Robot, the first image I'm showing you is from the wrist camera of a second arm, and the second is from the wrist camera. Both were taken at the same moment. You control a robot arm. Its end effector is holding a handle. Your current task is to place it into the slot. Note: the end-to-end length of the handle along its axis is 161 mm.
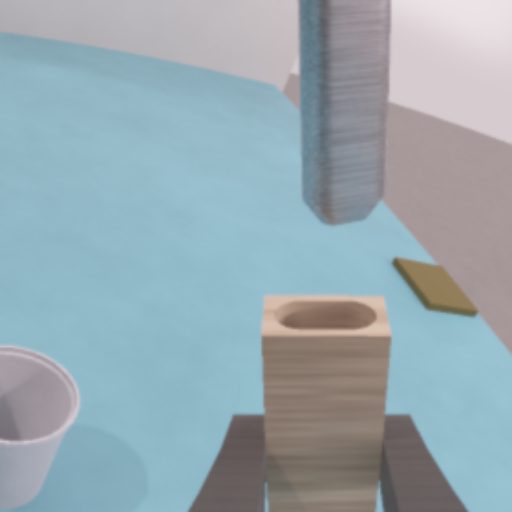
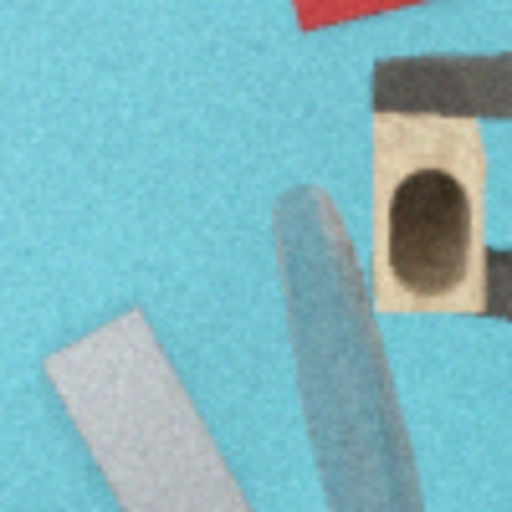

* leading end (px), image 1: (343, 217)
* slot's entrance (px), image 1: (325, 314)
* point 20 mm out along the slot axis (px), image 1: (327, 190)
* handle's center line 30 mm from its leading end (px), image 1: (345, 35)
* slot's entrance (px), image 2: (429, 233)
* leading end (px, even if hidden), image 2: (313, 232)
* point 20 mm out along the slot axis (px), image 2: (435, 283)
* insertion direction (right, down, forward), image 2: [0.02, -0.50, 0.86]
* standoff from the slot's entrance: 10.8 mm
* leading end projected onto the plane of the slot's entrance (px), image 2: (315, 207)
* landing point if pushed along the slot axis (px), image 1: (342, 276)

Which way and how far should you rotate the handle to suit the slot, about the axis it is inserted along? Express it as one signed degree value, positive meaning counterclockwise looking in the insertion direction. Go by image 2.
-22°

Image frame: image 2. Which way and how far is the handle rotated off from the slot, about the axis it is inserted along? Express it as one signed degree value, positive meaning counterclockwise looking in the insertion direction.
+22°

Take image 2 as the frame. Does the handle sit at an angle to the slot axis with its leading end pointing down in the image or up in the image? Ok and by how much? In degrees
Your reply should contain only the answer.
up, 1°

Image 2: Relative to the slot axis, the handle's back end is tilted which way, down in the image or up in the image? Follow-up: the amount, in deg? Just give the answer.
down, 1°

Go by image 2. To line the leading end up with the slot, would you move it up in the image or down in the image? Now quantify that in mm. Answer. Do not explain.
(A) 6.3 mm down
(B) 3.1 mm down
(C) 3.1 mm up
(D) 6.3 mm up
B

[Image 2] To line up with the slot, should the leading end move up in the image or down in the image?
down

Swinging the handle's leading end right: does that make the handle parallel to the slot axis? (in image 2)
yes

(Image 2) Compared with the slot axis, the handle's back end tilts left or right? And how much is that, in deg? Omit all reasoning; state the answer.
right, 5°

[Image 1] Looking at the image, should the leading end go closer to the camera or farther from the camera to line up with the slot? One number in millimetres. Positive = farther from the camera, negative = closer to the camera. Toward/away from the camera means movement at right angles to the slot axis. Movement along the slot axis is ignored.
-13.3

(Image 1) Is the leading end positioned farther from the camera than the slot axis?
yes
